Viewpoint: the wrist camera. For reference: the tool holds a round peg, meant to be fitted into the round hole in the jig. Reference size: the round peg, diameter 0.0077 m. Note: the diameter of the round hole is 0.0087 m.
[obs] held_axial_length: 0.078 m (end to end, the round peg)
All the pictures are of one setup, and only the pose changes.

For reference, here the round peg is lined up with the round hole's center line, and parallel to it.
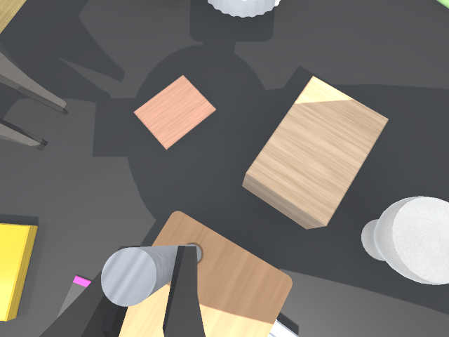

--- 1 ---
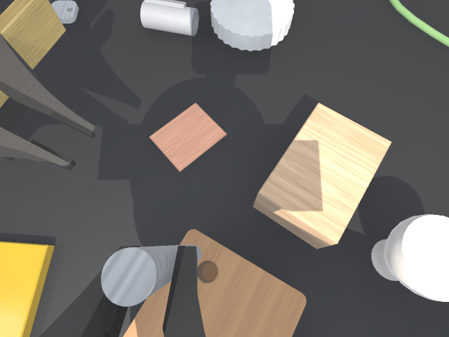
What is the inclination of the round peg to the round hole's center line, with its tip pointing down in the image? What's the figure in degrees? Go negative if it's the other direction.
-6
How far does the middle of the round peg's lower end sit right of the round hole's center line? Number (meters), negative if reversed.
-0.0060
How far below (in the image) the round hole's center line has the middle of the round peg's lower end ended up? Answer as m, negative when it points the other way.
-0.0067
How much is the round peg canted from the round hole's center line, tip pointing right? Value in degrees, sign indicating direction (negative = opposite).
0
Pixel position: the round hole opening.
(207, 271)
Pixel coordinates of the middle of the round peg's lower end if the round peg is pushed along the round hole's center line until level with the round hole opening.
(193, 255)
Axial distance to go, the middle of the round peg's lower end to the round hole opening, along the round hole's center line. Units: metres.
Hard to tell from nearly end-on: about 0.0030 to 0.0160 m. A side view would help.
